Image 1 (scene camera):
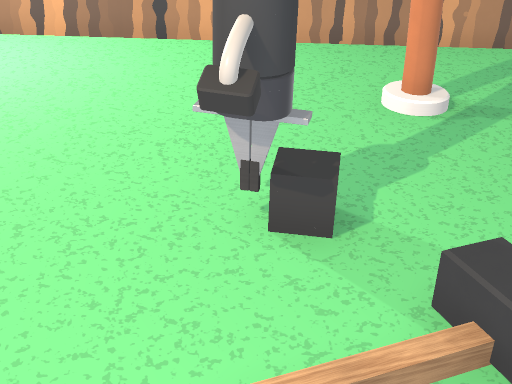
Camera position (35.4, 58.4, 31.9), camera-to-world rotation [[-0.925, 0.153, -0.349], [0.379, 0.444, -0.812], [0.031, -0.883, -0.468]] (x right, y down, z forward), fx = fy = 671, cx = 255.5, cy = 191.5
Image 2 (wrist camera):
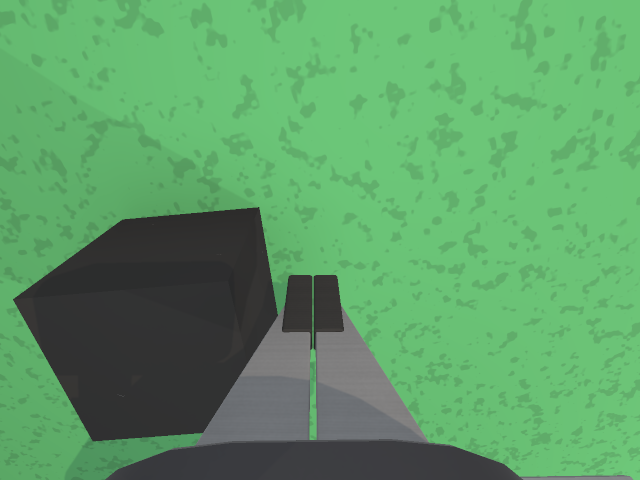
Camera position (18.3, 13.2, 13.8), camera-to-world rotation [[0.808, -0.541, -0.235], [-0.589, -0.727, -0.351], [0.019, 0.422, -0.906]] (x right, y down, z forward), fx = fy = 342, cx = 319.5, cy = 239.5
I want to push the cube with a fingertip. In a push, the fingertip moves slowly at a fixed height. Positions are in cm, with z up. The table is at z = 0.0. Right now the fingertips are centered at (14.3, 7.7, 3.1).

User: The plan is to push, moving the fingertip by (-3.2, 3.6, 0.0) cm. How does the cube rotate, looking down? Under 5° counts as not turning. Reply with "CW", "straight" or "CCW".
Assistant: CCW
